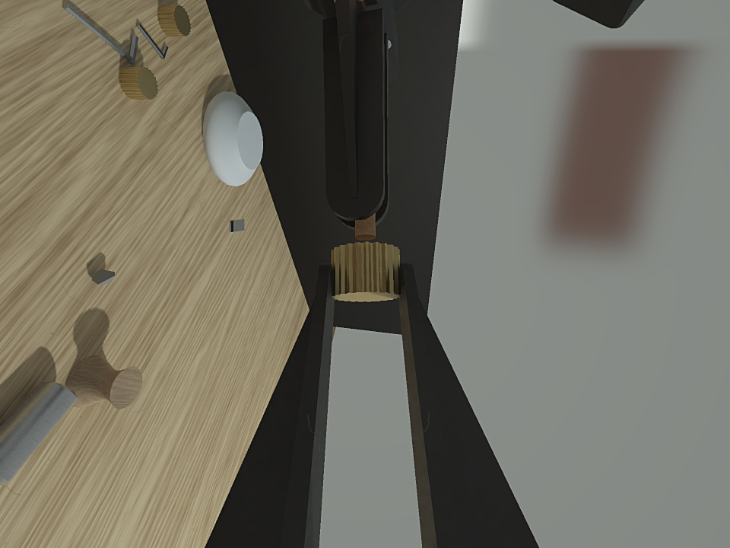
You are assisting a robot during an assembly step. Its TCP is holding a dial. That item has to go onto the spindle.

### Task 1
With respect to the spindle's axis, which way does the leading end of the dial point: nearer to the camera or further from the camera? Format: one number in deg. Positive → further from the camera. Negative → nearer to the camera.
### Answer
0

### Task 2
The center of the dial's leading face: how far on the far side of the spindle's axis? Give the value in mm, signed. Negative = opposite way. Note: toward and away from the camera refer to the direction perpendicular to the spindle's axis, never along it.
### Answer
0.0
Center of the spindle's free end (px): [365, 237]
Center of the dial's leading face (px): [365, 251]
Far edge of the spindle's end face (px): [365, 240]
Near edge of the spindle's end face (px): [365, 234]
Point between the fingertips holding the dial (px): [366, 273]
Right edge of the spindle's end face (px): [375, 237]
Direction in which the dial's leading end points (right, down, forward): [-0.02, -0.98, 0.21]
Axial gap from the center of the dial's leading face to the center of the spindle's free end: 6.0 mm
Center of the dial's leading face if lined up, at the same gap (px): [365, 251]
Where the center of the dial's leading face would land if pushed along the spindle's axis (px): [365, 237]
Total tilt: 0 deg
